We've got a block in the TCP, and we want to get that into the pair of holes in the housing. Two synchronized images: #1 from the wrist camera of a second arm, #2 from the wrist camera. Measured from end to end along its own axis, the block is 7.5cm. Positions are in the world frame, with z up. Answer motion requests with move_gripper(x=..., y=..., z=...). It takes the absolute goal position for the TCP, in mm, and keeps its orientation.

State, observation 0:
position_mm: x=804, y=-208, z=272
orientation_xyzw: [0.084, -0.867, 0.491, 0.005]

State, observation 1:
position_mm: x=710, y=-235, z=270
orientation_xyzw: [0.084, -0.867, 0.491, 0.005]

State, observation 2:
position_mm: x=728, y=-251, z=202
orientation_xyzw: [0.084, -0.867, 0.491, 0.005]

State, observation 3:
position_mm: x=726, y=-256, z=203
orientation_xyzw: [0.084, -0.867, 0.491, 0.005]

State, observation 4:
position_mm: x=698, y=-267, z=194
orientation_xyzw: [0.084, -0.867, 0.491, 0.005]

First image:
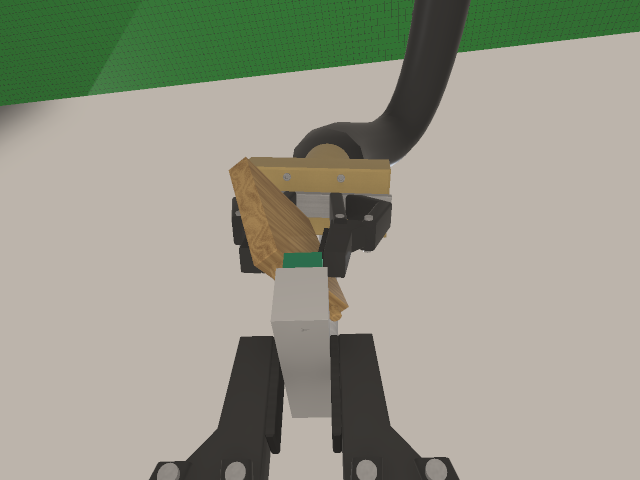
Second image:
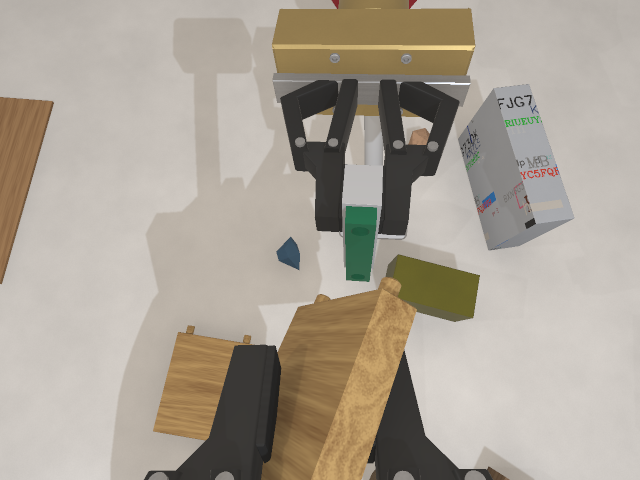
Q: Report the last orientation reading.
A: [0.084, -0.867, 0.491, 0.005]
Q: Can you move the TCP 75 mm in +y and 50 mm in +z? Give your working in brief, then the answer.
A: Now at x=698, y=-267, z=194
Move by x=0, y=75, z=50
x: 698 + 0 = 698
y: -267 + 75 = -192
z: 194 + 50 = 244
So: move_gripper(x=698, y=-192, z=244)
